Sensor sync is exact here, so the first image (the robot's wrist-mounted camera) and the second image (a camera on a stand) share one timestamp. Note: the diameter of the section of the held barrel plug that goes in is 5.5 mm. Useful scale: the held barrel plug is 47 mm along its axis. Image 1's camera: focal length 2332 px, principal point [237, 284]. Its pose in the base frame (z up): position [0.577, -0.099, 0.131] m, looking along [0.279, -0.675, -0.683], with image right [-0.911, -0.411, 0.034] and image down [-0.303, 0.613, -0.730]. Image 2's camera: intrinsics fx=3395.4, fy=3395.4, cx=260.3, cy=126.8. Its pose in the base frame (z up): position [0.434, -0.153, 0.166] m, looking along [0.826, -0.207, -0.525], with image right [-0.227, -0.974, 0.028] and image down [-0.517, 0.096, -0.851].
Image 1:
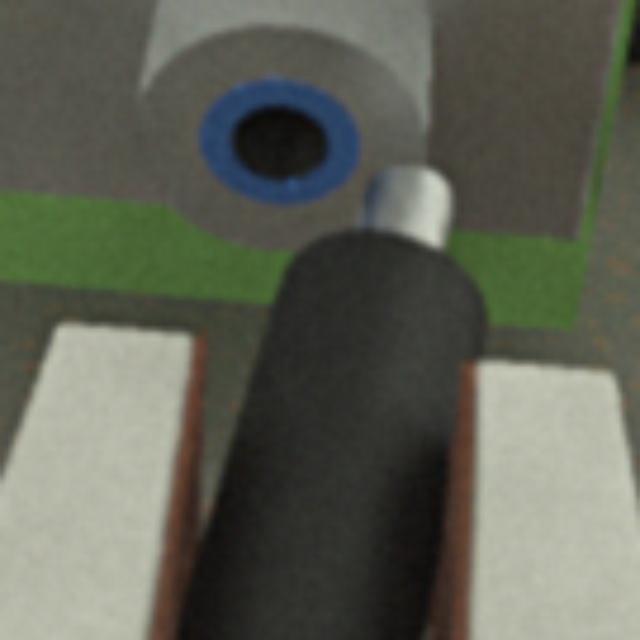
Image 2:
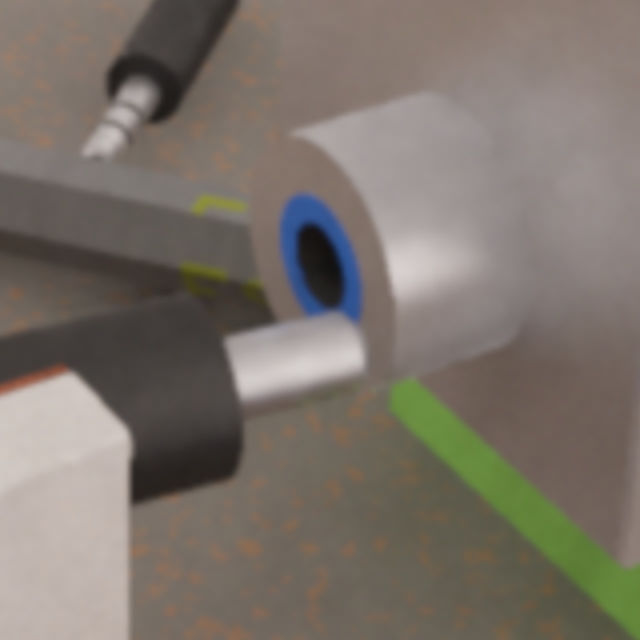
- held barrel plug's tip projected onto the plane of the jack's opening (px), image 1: [413, 164]
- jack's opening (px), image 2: [320, 265]
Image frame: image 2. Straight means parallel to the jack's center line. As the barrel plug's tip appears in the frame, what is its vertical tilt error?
Tip tilted down
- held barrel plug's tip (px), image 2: [356, 349]
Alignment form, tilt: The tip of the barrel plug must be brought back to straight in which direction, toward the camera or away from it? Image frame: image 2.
The tip must be brought back 5° away from the camera.
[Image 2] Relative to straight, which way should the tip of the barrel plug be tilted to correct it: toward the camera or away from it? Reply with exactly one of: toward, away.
away
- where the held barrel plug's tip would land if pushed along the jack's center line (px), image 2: [389, 337]
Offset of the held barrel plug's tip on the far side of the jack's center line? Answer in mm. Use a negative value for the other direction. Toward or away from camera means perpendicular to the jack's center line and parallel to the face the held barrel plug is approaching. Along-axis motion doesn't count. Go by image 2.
-6.0
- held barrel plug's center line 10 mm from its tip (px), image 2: [217, 383]
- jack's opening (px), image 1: [279, 143]
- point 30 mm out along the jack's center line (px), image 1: [235, 500]
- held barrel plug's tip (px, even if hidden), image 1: [411, 191]
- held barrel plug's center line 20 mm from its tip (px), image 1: [354, 417]
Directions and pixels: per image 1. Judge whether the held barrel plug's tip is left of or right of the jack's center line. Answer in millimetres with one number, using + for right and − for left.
8.4
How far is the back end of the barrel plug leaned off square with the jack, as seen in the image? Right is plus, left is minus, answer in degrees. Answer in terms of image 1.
-7°
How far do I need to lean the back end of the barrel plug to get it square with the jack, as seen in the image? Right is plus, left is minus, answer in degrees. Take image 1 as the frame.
7°
